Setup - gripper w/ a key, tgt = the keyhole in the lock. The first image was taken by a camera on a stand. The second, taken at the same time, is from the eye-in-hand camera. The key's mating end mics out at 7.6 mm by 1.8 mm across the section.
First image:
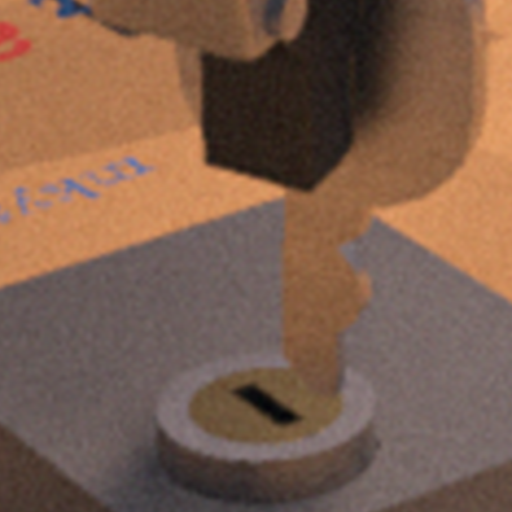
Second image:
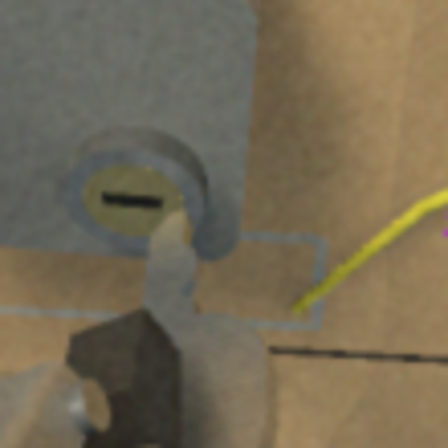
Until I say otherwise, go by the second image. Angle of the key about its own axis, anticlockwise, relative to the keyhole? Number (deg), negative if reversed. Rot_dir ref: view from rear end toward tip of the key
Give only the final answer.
31
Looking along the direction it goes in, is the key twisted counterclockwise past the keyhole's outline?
Yes.
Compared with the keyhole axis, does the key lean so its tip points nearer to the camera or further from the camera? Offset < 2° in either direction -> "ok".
ok
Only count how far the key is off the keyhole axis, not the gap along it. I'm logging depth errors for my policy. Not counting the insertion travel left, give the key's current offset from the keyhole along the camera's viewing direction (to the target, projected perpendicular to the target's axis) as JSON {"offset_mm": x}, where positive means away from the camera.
{"offset_mm": -2.6}
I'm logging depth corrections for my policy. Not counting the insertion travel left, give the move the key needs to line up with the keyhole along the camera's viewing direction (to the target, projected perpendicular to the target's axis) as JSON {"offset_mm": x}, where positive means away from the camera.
{"offset_mm": 2.6}
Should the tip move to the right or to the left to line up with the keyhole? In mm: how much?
left, 6.5 mm
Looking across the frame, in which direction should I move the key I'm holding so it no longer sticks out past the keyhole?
To the left.
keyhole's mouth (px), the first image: (266, 405)
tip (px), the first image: (327, 390)
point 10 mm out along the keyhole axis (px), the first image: (263, 303)
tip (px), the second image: (180, 215)
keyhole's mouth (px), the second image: (133, 201)
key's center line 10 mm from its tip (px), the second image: (175, 272)
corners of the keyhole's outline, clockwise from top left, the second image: (102, 191), (164, 197), (163, 210), (102, 204)
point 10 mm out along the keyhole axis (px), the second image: (123, 256)
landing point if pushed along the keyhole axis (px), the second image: (183, 195)
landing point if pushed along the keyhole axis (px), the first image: (328, 429)
